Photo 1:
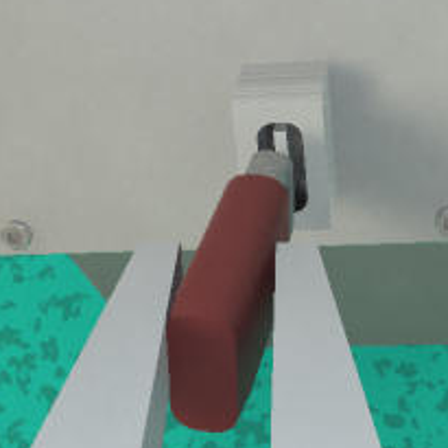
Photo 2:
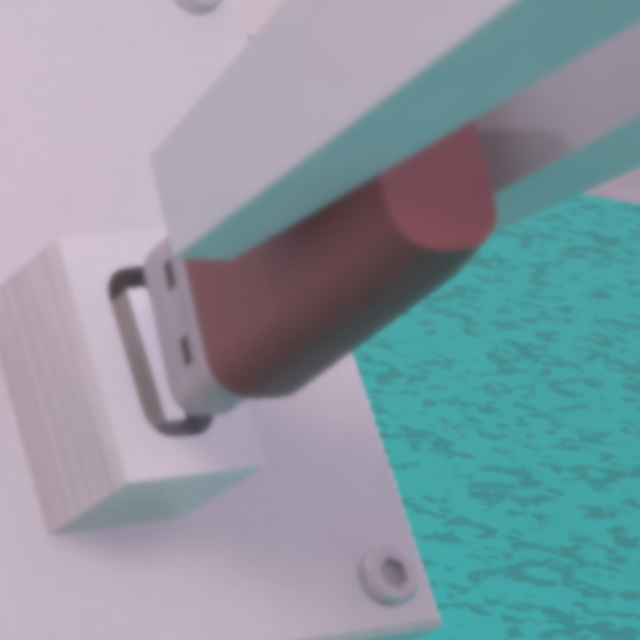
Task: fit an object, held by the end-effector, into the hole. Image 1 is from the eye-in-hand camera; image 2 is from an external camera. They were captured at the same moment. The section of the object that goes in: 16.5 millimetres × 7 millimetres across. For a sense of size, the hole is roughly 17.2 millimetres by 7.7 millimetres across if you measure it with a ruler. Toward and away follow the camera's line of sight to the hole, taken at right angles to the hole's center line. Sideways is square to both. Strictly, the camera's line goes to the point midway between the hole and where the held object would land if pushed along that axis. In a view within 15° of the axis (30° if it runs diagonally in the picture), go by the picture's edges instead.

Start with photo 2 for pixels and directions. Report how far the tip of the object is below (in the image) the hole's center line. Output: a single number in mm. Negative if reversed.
0
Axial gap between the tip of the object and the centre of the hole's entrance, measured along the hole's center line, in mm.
7 mm
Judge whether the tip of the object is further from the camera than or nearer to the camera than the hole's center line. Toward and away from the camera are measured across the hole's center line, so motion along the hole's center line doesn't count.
Nearer
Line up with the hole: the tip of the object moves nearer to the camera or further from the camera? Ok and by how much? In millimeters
Further, 1 mm
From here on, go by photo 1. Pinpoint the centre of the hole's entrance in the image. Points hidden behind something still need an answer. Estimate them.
[282, 168]
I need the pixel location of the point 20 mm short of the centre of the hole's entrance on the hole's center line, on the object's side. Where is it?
[271, 231]
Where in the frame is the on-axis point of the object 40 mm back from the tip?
[213, 346]
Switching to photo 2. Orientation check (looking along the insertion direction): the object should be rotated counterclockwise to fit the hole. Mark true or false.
True
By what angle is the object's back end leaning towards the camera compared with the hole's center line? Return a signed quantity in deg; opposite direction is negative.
+6
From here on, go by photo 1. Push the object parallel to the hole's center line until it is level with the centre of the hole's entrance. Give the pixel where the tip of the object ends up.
[276, 172]
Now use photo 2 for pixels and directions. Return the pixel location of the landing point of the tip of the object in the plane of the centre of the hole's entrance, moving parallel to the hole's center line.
[152, 358]
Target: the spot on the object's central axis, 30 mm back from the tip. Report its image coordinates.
[333, 210]
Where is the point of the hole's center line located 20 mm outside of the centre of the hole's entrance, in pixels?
[268, 271]
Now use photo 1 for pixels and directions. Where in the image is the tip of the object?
[272, 194]
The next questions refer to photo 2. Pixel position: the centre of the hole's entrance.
[160, 350]
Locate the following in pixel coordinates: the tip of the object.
[191, 330]
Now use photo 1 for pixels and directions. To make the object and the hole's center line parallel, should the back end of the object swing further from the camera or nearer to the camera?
Nearer
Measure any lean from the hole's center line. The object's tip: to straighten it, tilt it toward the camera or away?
Away, by 2°.
